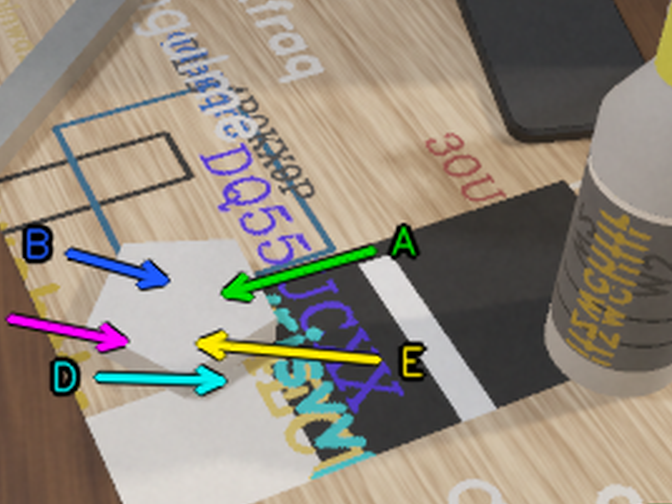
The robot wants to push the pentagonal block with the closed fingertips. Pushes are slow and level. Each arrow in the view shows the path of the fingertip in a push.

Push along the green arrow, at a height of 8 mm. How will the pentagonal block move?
It slides along with almost no turn.
